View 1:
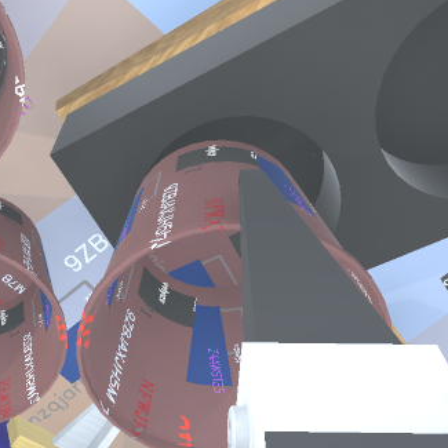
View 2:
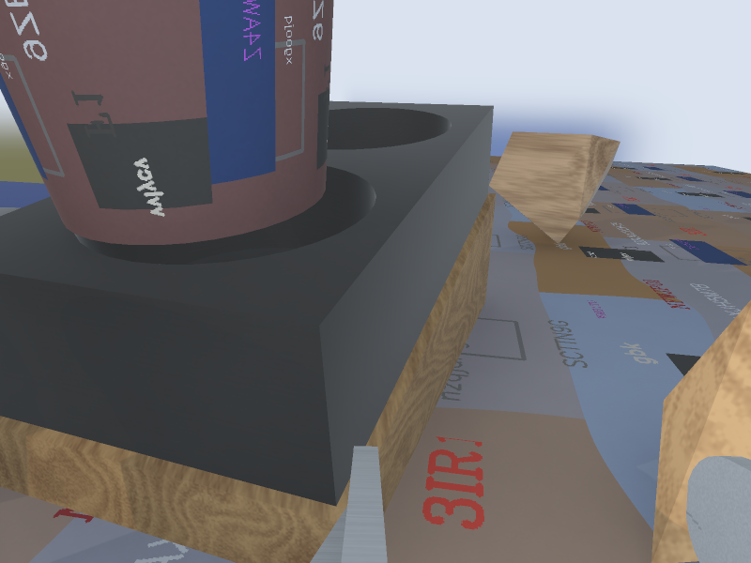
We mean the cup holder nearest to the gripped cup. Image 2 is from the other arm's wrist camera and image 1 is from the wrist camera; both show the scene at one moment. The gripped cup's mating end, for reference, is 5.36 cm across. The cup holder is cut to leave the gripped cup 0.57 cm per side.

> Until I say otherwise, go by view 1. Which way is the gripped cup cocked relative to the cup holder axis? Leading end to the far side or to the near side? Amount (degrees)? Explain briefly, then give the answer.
Leading end at (216, 219)
50 mm back along its center line: (227, 317)
If it were straight, that would be at (227, 317)
The difference has a component of 0.0 px to the near side
At about 3.17 px/mm, that's 0.0 / 3.17 = 0.0 mm
Its rear end leans asin(0.0 / 50) = 0° that way
Answer: 0 degrees
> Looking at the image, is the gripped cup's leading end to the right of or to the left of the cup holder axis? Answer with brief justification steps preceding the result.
Leading end at (216, 219), cup holder at (238, 213)
Gap along the axis ≈ 3.7 mm
Pushed straight in, it lands at (216, 214)
Its miss has a component of 22.7 px left
Scale that way ≈ 3.12 px/mm
Offset = 22.7 / 3.12 = 7.3 mm
Answer: Left
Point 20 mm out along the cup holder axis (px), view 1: (244, 245)
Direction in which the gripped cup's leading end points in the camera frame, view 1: [0.01, -0.53, 0.84]
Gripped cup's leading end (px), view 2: (200, 194)
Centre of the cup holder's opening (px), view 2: (232, 201)
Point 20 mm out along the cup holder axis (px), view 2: (217, 110)
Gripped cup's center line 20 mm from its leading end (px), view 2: (182, 97)
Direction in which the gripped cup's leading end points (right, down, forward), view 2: [0.03, 0.88, 0.47]
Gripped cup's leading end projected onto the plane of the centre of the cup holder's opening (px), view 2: (203, 210)
